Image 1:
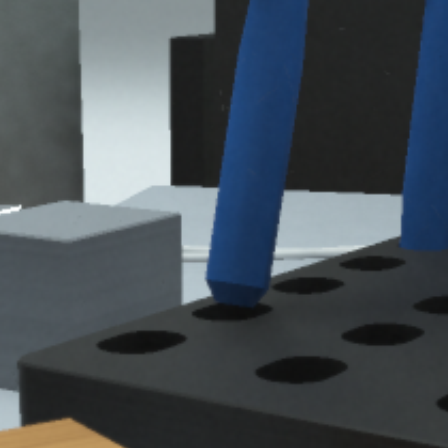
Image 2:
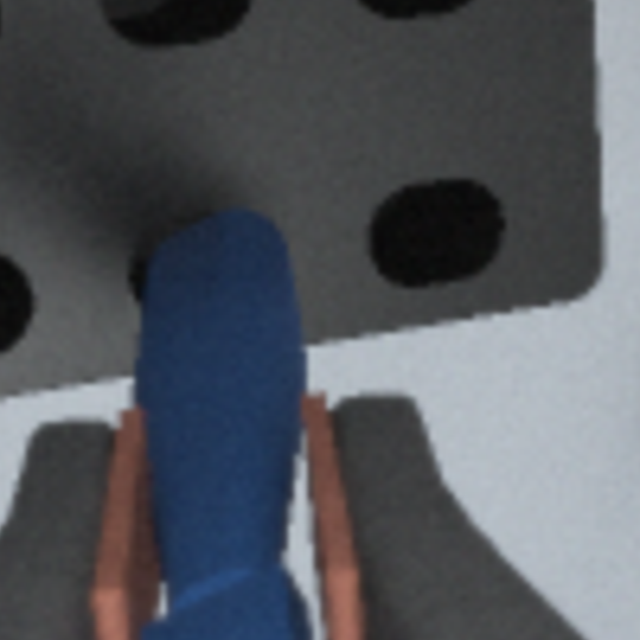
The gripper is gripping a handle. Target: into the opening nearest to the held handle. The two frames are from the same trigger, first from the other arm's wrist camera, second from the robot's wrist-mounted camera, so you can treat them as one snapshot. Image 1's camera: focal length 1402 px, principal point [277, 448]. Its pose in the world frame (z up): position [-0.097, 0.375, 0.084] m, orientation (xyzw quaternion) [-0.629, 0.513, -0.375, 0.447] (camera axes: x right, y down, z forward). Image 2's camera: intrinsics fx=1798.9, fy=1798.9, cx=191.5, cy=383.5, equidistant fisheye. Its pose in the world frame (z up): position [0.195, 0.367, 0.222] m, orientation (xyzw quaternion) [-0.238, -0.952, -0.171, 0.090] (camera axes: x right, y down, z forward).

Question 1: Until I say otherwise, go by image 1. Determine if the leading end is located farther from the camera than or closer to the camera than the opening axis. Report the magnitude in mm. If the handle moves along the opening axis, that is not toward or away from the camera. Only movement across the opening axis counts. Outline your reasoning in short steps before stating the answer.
Image 1: leading end at [234, 304], opening at [232, 311]
Image 2: leading end at [218, 259], opening at [204, 269]
Let g be the gap along the axis, d the offset away from image 1's camera, and s the offset to the right in image 1
s ≈ 0.4 mm
In image 1 it looks 1.2 mm out along the axis: 0.97 g + 0.22 d = 1.2
In image 2 it looks -1.9 mm across the axis (down is positive): 0.99 d - 0.16 s = -1.9
Solving: g = 1.7 mm, d = -1.9 mm
Answer: closer, 1.9 mm
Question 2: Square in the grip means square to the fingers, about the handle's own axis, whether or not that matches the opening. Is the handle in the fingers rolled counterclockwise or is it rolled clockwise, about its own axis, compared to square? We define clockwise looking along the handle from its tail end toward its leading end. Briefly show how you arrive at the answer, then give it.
Across its leading end, its midline runs from [216, 302] to [252, 307]
Square in the fingers, that would run from [219, 302] to [249, 307]
So it's rolled about 22° counterclockwise
Answer: counterclockwise
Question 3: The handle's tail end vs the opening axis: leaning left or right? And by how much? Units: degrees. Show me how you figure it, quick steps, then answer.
Leading end at [234, 304]
50 mm back along its center line: [273, 47]
If it were straight, that would be at [235, 39]
The difference has a component of 38.6 px right
At about 5.3 px/mm, that's 38.6 / 5.3 = 7.3 mm
Its tail end leans asin(7.3 / 50) = 8° that way, so its leading end points left
Answer: right, 8 degrees
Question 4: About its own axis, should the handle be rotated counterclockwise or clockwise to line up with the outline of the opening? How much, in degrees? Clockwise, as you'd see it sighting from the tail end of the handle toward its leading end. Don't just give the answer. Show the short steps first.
Across its leading end, its midline runs from [216, 302] to [252, 307]
Matched to the opening, that would run from [219, 302] to [249, 307]
So it's rolled about 22° counterclockwise
Answer: clockwise, 22 degrees
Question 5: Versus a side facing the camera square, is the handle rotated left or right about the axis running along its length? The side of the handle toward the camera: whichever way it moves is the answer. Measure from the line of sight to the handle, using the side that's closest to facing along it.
left
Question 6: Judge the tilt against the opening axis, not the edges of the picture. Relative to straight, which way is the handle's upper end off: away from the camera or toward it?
Its upper end is off away from the camera.
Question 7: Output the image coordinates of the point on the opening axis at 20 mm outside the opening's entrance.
[232, 209]
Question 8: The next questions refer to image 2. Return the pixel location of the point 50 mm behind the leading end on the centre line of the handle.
[220, 396]
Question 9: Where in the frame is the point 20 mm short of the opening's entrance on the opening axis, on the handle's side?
[252, 310]
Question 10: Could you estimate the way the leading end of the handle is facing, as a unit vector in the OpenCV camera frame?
[0.01, -0.31, 0.95]
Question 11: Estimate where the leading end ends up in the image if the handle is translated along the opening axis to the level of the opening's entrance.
[214, 256]
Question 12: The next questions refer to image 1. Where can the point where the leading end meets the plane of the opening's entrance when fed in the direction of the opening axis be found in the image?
[234, 313]
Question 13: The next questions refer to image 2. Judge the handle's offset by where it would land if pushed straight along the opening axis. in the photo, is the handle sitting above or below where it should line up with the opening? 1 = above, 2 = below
1
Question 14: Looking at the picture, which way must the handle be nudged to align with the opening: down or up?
Down
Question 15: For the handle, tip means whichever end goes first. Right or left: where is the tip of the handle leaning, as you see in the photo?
right
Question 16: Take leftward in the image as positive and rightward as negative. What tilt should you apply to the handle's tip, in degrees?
15°
